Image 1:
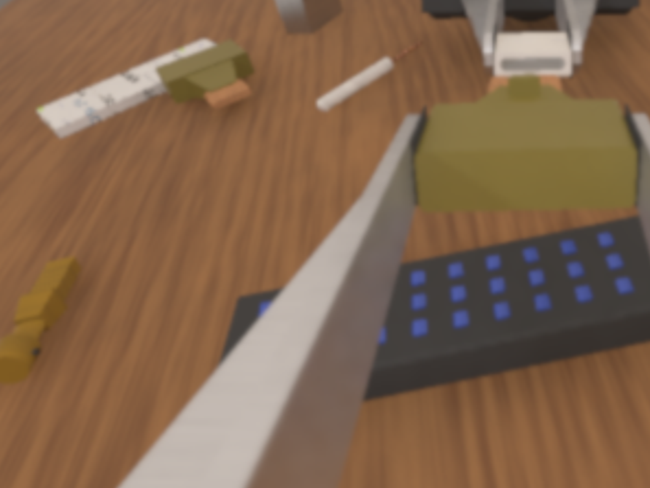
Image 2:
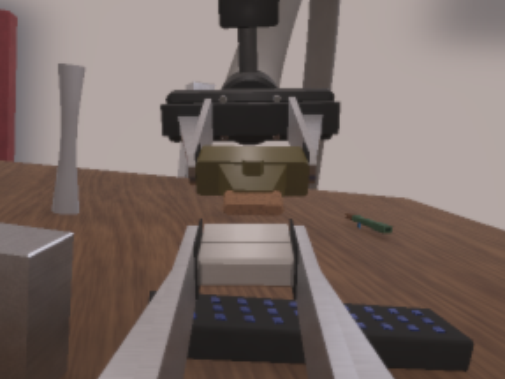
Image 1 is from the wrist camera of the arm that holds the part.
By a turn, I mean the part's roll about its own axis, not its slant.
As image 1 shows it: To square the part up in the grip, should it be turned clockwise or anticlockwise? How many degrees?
Clockwise, 1°
